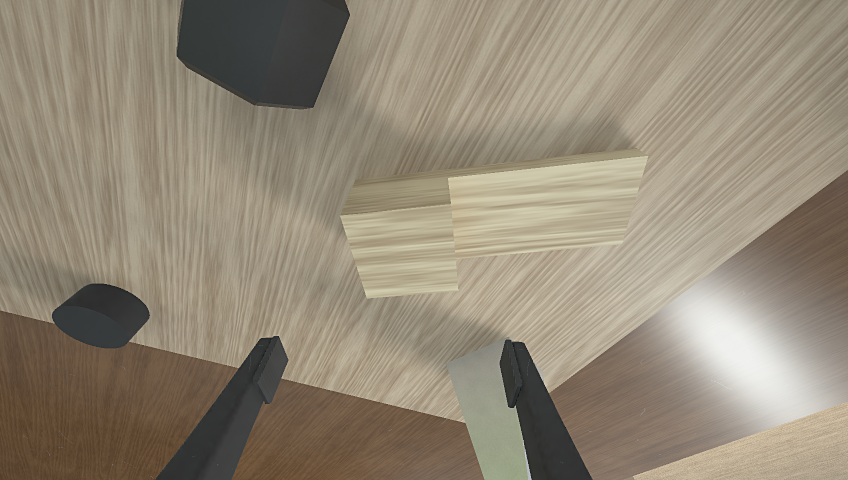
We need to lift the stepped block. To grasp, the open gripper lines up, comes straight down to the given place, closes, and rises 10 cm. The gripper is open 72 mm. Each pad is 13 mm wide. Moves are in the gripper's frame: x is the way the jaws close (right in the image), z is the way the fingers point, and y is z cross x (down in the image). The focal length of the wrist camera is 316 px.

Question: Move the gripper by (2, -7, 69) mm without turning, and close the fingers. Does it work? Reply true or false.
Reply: true

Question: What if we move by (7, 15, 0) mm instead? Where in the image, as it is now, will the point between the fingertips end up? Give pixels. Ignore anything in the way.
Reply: (414, 375)

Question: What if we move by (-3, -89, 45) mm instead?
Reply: (381, 17)

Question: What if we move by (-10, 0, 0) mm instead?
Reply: (362, 348)

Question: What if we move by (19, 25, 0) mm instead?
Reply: (446, 390)

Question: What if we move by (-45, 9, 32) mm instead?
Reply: (297, 296)

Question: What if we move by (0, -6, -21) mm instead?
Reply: (384, 402)
